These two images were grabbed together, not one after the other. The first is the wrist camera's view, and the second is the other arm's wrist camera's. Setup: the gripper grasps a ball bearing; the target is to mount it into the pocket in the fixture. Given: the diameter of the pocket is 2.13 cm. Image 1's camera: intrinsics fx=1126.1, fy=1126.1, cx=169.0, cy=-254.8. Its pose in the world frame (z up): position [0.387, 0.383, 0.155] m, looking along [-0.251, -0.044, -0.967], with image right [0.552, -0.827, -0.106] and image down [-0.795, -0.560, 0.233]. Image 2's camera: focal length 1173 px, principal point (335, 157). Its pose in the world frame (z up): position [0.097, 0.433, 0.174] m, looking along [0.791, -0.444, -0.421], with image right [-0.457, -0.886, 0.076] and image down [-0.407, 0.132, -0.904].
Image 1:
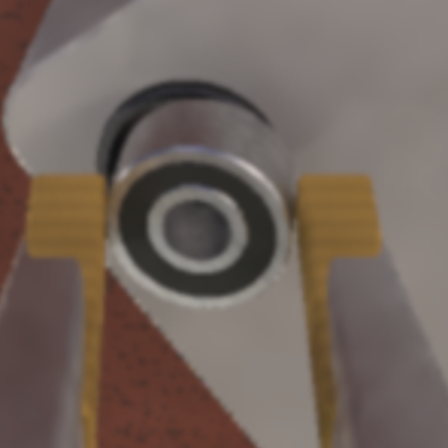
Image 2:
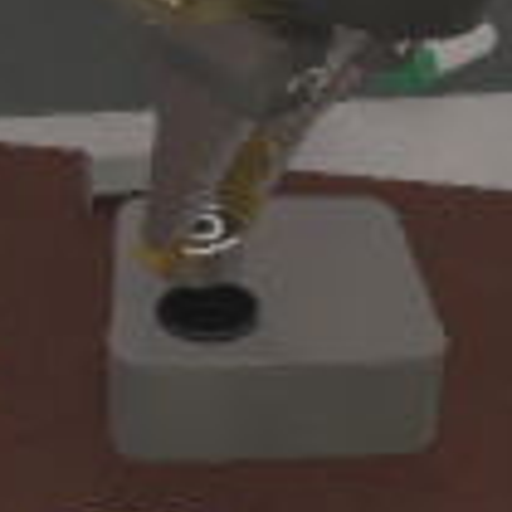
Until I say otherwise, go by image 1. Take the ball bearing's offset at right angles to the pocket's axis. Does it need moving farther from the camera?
Yes.
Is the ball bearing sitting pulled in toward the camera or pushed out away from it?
Pulled in toward the camera, 6 mm.
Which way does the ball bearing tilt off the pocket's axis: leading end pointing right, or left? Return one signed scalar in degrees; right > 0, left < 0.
3
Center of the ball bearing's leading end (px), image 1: (207, 177)
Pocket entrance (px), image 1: (188, 174)
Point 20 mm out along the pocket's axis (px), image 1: (172, 283)
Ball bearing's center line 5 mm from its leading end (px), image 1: (201, 205)
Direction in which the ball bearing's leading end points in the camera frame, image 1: [0.16, -0.26, 0.95]
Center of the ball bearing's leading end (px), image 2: (197, 260)
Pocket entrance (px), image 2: (209, 305)
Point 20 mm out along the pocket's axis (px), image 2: (212, 229)
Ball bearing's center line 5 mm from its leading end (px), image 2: (198, 242)
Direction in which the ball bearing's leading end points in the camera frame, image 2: [-0.08, 0.87, 0.48]
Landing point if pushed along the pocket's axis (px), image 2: (196, 292)
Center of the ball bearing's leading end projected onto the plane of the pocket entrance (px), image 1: (212, 136)
